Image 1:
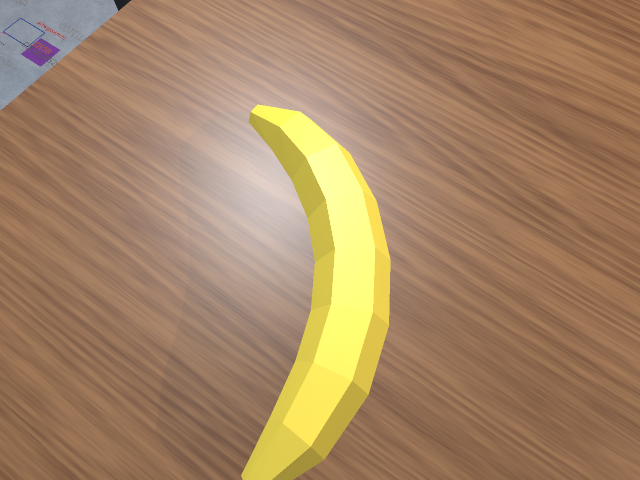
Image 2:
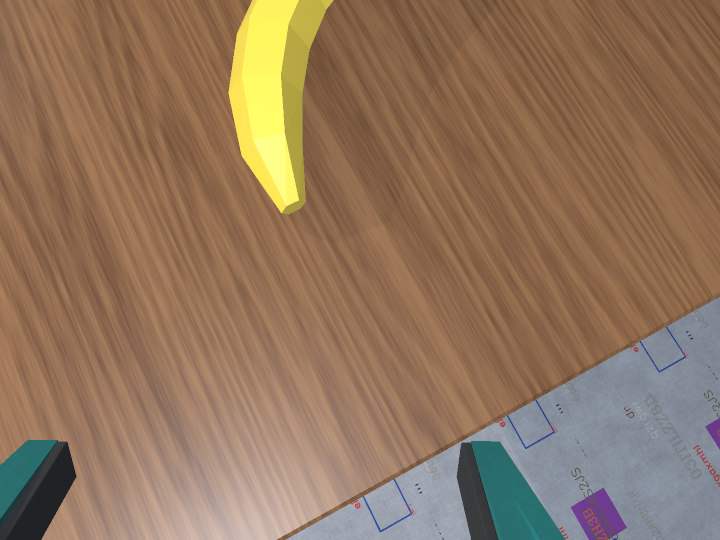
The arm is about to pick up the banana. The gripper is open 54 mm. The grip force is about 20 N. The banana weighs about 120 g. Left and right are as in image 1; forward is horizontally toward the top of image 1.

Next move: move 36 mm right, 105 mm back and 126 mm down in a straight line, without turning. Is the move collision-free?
Yes.
